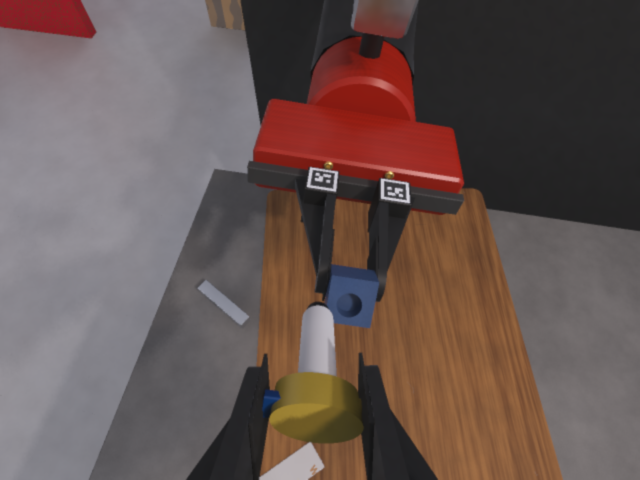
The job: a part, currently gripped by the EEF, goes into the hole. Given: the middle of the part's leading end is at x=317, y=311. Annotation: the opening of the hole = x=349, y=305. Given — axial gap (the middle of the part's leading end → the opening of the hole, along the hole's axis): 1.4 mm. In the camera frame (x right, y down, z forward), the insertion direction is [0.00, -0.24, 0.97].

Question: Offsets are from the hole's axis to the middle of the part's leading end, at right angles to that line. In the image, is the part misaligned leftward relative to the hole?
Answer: Yes
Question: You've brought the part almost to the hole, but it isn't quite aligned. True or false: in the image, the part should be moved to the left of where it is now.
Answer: False
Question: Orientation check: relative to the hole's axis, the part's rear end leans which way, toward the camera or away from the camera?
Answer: away
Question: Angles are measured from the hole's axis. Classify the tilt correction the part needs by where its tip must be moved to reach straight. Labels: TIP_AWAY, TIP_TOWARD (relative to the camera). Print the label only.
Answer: TIP_AWAY
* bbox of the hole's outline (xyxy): [336, 293, 362, 317]
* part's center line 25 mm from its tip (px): x=317, y=345
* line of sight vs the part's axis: 30 degrees
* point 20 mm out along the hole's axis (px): x=353, y=326
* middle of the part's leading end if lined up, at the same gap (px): x=349, y=306
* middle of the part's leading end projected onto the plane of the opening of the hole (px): x=317, y=309
